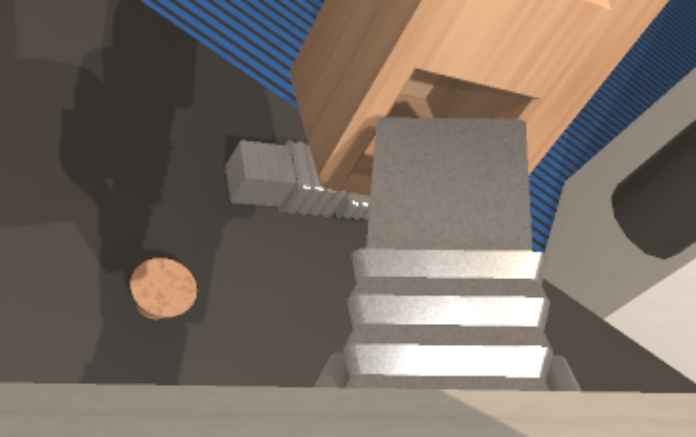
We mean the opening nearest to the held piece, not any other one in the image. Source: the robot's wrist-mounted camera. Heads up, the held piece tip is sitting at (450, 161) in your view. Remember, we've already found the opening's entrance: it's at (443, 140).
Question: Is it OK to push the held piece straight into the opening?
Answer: No. Tilt the held piece's rear end 18° to the right, pivoting on its tip. Roll it 31° clockwise, as seen from its rear end. Then slide it straight in.
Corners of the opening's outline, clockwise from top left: (417, 74), (535, 102), (465, 195), (352, 177)
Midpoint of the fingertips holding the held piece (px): (447, 388)
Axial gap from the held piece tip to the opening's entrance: 5 mm
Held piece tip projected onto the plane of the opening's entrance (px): (442, 140)
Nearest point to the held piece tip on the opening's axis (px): (452, 161)
